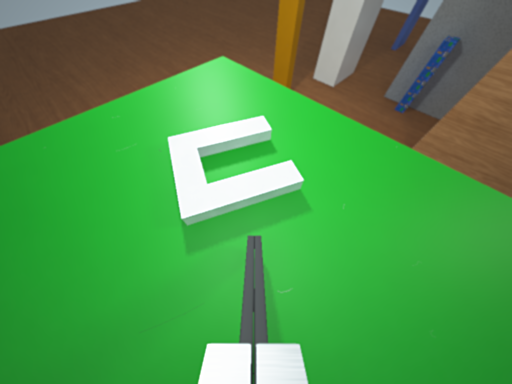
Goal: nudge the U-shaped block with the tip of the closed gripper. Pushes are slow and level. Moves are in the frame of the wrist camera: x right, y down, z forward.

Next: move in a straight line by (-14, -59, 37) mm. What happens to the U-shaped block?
It slides, and turns counterclockwise by about 10° (seen from above).
